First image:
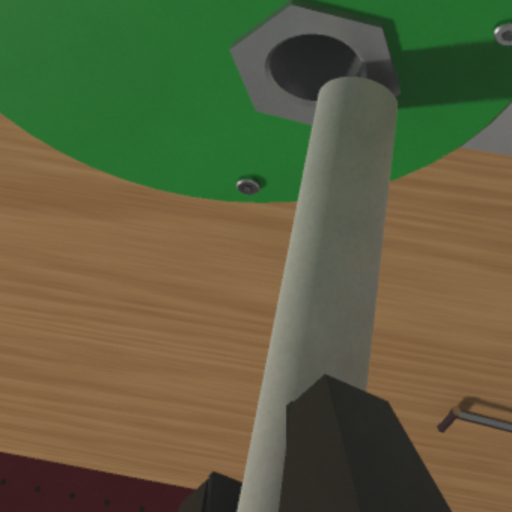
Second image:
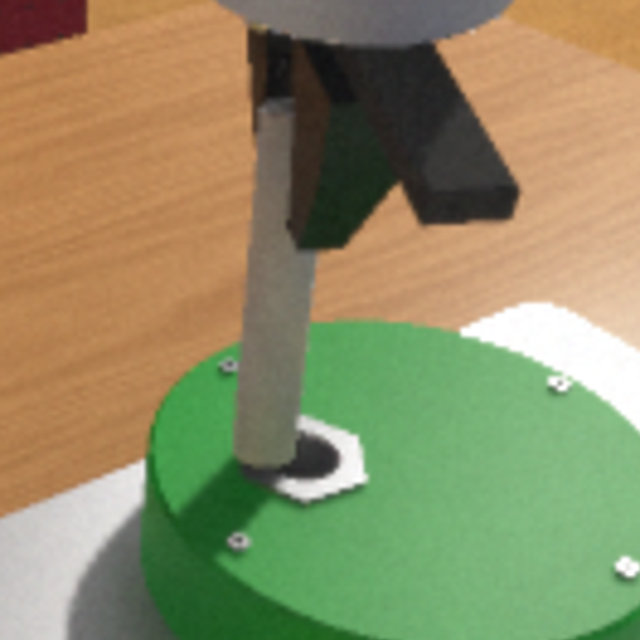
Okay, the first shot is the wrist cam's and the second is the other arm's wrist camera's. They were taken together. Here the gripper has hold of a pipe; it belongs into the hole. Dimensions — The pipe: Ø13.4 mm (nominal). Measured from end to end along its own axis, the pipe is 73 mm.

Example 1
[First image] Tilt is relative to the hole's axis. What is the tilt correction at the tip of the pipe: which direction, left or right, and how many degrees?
Left, 5.0°

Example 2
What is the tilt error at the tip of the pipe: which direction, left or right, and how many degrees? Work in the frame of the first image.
Right, 5.0°

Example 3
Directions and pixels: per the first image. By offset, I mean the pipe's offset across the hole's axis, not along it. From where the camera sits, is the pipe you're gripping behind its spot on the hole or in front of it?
Behind

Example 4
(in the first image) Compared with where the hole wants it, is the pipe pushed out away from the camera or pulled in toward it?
Pushed out

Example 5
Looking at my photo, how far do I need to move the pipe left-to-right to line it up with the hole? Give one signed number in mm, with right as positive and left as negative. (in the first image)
-7.5 mm

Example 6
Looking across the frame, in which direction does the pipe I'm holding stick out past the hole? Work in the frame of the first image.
To the right.

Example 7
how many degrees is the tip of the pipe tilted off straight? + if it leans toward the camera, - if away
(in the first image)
+7.4°
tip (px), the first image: (357, 101)
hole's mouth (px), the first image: (315, 71)
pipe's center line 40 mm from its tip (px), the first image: (321, 337)
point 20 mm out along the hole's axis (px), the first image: (306, 164)
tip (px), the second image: (263, 451)
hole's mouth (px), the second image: (300, 454)
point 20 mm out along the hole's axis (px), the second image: (314, 378)
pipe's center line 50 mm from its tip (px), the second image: (285, 224)
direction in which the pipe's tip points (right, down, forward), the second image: [0.01, 0.86, 0.51]
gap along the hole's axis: 2.1 mm
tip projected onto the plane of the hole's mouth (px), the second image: (262, 458)
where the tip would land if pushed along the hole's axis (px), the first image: (358, 93)
